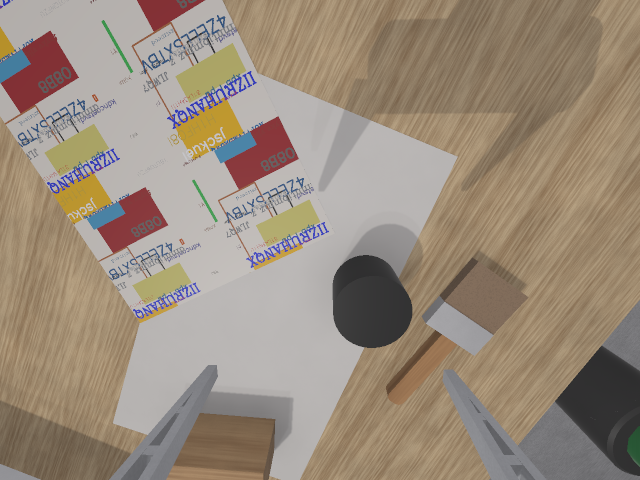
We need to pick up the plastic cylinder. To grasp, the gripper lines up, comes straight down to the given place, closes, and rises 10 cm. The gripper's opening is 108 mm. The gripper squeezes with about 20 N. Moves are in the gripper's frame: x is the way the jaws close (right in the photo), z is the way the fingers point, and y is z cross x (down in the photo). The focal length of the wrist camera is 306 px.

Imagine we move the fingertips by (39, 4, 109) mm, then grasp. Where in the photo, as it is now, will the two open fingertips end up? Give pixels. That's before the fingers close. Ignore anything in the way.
(311, 289) and (443, 290)

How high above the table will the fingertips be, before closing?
30 mm

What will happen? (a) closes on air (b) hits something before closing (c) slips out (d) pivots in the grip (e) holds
e

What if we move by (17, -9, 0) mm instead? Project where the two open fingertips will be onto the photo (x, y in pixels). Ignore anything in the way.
(250, 355) and (481, 359)

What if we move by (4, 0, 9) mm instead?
(231, 359) and (445, 363)

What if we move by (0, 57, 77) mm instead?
(259, 368) and (399, 371)
